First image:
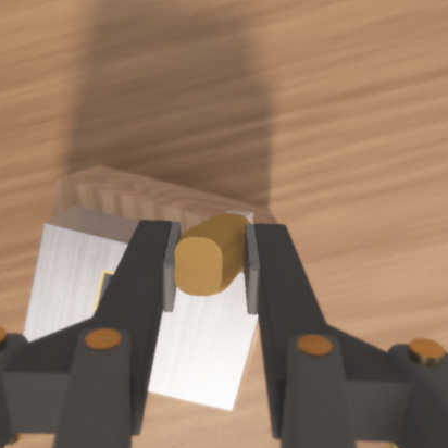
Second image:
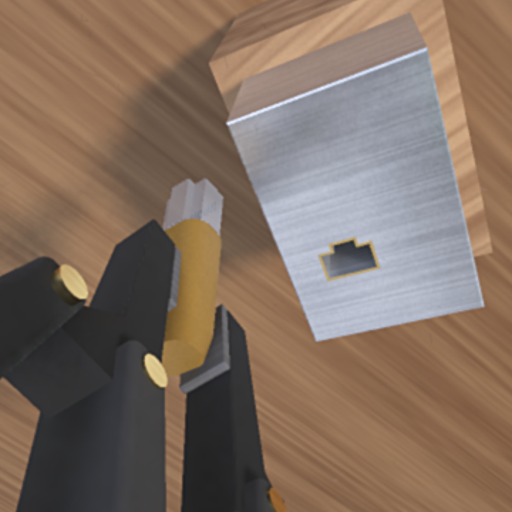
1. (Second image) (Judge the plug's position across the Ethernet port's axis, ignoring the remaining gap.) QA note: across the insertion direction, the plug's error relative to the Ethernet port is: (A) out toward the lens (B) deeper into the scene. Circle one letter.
A
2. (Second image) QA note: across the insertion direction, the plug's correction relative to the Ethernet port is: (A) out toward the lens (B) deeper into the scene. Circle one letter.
B
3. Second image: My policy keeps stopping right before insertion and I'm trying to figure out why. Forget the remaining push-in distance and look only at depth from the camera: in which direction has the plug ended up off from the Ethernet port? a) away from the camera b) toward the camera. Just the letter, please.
b
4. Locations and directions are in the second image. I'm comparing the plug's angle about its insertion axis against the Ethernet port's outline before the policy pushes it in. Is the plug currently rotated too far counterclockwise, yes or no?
Yes.
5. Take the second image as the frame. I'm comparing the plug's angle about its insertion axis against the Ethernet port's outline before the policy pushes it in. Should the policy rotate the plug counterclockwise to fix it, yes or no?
No.
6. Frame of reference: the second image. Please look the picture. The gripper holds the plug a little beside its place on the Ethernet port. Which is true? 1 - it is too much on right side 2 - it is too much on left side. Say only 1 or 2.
2
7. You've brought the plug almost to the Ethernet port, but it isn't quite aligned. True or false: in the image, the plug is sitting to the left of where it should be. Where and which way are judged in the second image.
True
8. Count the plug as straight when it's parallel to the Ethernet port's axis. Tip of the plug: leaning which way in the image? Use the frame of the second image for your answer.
Left
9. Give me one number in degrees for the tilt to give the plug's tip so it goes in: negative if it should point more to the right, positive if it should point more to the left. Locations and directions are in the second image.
-5.8°
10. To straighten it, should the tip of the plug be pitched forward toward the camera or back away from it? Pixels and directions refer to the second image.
The tip should be pitched back away from the camera.
